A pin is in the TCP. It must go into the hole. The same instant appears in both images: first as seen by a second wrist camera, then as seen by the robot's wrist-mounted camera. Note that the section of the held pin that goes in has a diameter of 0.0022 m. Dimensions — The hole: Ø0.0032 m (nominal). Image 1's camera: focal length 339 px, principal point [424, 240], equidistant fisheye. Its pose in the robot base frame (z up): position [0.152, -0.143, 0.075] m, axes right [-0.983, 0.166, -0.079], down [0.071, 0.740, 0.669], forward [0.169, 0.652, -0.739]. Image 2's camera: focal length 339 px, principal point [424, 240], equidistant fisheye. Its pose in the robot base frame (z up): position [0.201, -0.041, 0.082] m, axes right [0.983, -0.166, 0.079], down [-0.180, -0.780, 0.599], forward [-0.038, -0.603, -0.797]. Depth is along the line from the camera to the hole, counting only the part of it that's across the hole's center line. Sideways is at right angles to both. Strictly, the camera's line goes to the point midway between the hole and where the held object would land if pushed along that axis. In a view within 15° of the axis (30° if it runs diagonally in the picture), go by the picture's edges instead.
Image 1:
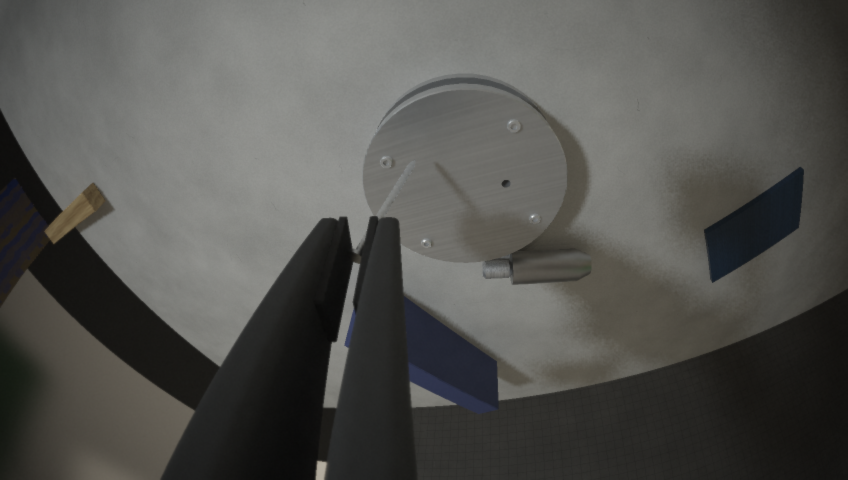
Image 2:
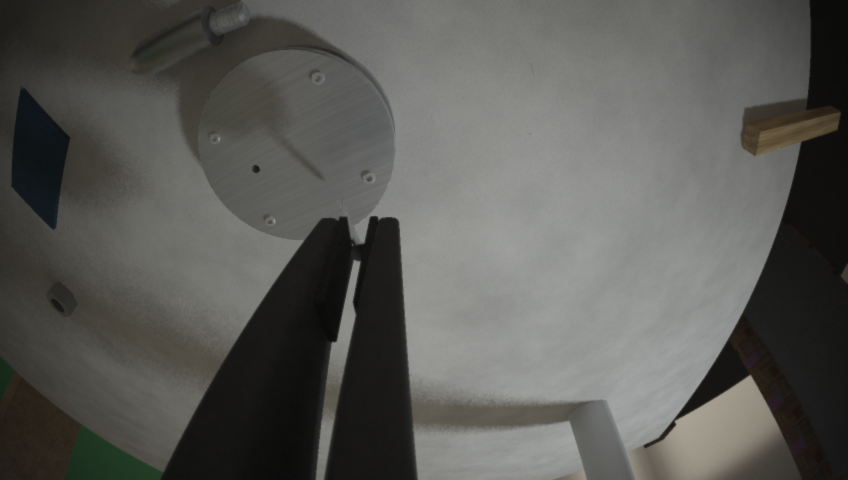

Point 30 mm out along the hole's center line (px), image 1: [517, 241]
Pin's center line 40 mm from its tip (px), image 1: [355, 257]

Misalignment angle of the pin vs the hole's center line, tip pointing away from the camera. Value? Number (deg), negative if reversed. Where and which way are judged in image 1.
-8

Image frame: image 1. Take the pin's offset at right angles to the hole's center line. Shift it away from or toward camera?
Away

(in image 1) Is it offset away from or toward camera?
Toward
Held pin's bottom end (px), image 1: [415, 159]
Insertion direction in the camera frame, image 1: [0.08, -0.67, 0.74]
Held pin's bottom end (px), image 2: [339, 198]
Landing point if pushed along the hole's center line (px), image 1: [417, 150]
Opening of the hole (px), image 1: [506, 183]
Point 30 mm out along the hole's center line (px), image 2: [222, 214]
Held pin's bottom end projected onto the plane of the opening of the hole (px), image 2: [341, 189]
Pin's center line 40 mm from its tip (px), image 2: [360, 252]
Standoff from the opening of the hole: 6 mm
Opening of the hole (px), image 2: [255, 169]
